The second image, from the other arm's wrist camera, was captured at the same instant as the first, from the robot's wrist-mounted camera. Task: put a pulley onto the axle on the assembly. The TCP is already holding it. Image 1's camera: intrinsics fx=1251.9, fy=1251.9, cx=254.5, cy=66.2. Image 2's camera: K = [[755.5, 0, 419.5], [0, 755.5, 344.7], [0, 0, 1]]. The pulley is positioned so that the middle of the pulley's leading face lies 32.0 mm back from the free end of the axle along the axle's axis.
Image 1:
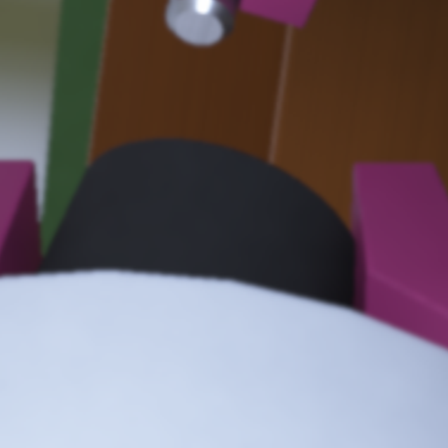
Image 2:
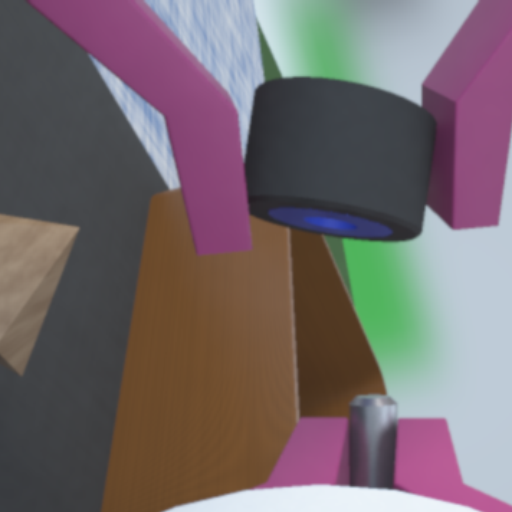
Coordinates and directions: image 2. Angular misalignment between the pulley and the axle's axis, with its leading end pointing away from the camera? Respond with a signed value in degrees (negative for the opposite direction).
-1.9

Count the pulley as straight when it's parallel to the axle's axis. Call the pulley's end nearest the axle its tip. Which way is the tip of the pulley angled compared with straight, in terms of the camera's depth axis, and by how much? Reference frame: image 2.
Toward the camera, 1.9°

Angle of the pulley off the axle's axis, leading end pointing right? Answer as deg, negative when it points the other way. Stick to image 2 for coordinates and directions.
-8.3

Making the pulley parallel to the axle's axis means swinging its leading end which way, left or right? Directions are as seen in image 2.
Right

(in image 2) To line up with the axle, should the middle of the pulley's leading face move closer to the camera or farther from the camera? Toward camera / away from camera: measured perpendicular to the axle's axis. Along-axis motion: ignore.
Farther

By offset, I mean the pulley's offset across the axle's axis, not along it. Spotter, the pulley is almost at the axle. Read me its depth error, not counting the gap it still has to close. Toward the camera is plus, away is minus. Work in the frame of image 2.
+2 mm
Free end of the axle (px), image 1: (198, 27)
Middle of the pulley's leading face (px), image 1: (220, 231)
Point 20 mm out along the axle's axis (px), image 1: (170, 144)
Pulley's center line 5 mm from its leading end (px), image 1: (206, 266)
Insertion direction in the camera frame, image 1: [0.14, -0.73, 0.67]
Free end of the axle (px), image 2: (373, 396)
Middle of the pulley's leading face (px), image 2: (330, 223)
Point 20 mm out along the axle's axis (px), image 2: (373, 289)
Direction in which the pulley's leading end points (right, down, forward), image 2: [-0.14, 0.99, -0.02]
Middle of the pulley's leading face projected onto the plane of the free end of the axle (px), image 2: (330, 397)
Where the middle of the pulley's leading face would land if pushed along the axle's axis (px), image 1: (258, 31)

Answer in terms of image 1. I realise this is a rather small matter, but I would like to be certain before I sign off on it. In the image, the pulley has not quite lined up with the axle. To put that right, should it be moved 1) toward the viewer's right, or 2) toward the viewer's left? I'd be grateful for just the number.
2
